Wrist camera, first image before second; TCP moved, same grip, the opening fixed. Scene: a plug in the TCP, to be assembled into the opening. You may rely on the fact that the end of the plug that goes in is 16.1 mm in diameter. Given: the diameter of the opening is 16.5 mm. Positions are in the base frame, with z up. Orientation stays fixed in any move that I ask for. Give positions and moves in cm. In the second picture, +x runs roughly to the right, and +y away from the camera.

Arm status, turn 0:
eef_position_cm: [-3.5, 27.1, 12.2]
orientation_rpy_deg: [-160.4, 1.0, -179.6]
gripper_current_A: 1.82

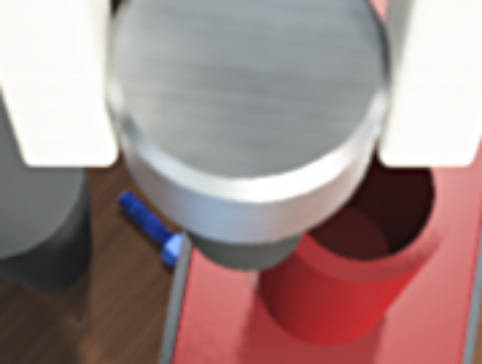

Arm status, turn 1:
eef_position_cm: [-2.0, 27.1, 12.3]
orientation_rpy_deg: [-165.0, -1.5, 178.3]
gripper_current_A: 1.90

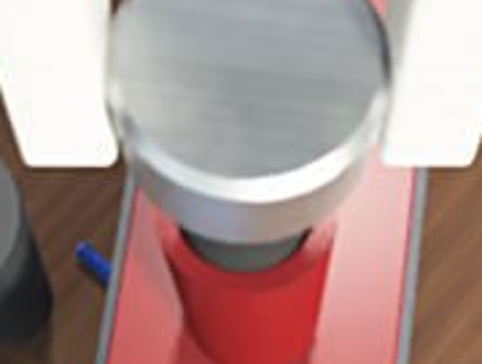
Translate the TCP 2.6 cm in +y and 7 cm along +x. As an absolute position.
[5.0, 29.7, 12.3]
